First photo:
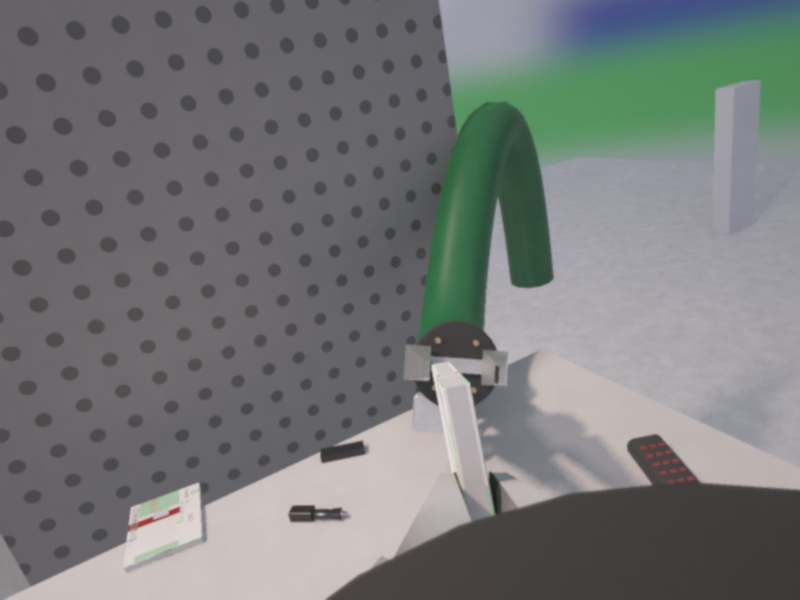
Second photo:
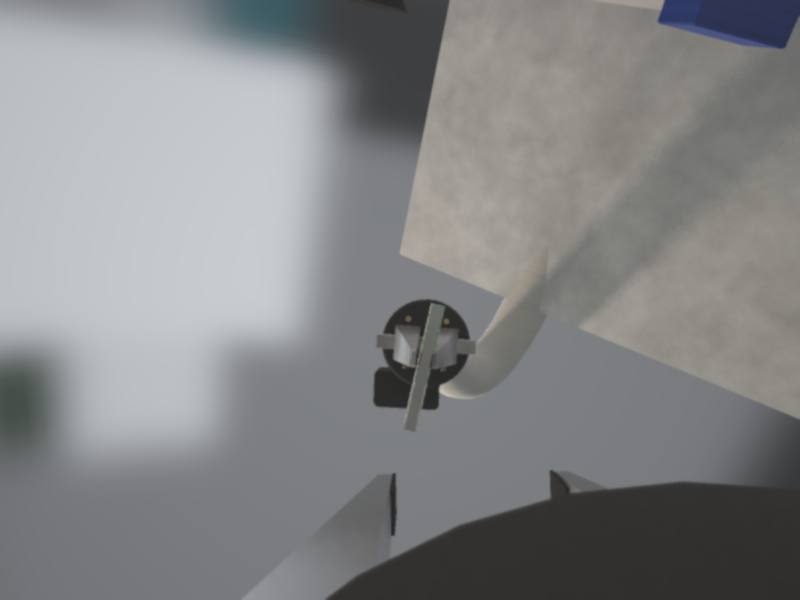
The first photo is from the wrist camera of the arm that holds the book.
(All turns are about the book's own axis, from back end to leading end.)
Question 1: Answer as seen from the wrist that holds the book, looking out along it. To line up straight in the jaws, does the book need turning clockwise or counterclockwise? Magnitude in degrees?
Clockwise, 9°
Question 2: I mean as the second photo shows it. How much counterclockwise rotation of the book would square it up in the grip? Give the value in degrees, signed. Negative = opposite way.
9
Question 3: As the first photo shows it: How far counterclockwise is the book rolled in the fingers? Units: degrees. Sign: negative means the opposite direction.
9
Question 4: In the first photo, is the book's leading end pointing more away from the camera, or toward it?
Away
